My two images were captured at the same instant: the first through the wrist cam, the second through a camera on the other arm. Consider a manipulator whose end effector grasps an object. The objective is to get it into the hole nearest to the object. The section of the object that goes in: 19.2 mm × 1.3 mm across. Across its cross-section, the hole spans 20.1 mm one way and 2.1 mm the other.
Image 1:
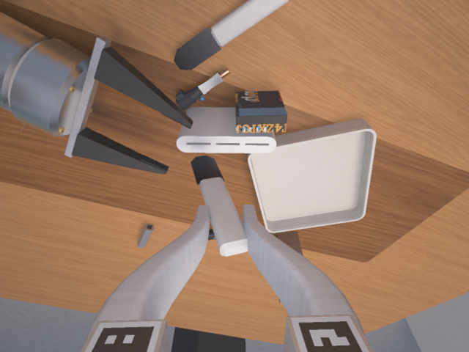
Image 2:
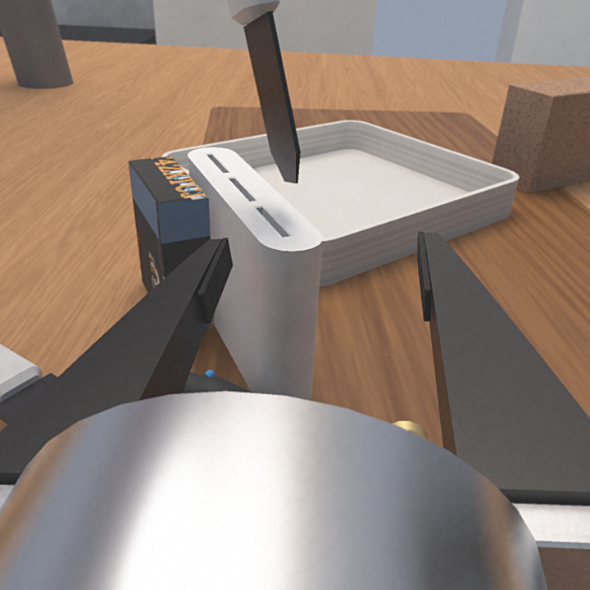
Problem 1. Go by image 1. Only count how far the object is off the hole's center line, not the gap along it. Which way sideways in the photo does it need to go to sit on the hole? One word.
left

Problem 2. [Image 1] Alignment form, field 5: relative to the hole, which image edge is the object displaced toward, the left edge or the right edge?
Right edge

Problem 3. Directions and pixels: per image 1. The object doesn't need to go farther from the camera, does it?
No, it doesn't.

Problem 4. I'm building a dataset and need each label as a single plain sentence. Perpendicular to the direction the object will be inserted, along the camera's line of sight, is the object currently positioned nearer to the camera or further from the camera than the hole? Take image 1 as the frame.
It is positioned further from the camera.

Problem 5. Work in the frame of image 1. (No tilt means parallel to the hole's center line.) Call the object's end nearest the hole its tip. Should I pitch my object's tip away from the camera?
No.

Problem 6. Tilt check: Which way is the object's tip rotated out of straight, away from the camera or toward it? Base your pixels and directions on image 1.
The tip is rotated 12° away from the camera.

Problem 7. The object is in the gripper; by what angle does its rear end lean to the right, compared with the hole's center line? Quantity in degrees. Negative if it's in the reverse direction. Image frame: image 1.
+14

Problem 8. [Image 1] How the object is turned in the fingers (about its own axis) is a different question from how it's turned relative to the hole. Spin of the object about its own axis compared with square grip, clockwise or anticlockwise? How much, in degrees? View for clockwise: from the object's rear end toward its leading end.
0 degrees

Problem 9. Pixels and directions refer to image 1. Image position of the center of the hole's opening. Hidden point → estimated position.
(198, 144)

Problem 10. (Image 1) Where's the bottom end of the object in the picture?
(200, 156)

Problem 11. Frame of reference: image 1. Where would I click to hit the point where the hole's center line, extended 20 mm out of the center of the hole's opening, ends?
(195, 158)

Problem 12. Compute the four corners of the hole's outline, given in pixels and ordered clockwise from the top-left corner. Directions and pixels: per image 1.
(186, 142), (210, 143), (210, 145), (186, 144)

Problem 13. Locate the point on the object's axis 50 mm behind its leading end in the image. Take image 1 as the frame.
(214, 190)

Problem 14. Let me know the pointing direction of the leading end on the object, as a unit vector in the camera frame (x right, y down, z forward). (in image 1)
[-0.28, -0.51, 0.81]

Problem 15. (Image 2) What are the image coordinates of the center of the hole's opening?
(272, 220)

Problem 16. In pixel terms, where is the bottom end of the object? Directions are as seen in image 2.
(291, 182)

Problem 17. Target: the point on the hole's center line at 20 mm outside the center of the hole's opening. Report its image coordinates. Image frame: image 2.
(273, 145)

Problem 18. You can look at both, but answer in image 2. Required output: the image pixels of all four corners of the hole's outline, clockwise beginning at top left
(255, 206), (262, 205), (291, 235), (283, 236)

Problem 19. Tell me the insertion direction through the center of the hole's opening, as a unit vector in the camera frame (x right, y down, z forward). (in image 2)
[-0.04, 0.85, 0.52]

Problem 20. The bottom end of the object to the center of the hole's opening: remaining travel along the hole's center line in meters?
0.0090 m

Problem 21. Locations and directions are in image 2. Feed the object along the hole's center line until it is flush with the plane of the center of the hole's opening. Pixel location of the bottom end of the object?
(289, 214)

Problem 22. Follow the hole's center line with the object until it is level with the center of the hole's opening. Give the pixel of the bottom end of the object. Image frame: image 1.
(201, 149)

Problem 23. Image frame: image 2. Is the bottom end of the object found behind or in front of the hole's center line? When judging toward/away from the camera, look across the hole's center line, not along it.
behind

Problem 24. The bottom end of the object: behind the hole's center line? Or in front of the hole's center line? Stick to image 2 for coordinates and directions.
behind

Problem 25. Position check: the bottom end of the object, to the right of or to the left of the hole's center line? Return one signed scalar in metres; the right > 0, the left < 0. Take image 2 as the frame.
+0.0046

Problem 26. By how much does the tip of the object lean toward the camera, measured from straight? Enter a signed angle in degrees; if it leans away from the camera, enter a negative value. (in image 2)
12°

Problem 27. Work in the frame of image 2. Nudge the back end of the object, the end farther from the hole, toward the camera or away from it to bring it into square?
Toward the camera
